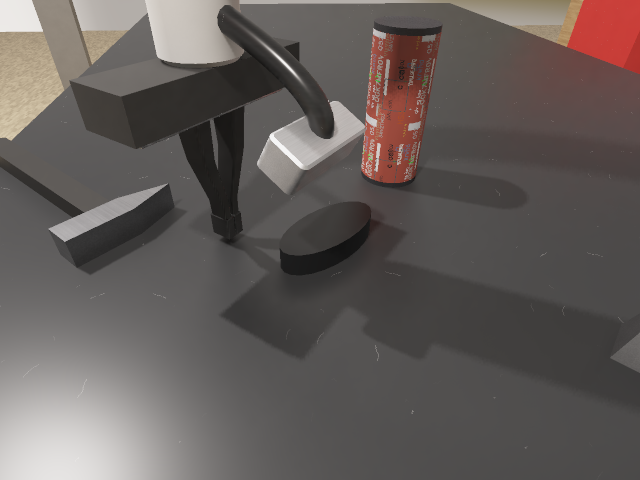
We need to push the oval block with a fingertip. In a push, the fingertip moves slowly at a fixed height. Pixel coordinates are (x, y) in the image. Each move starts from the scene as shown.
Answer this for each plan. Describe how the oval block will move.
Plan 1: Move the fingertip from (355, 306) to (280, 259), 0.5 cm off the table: It slides, and turns clockwise by about 30° (seen from above).
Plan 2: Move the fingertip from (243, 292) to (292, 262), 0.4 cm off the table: It slides along with almost no turn.
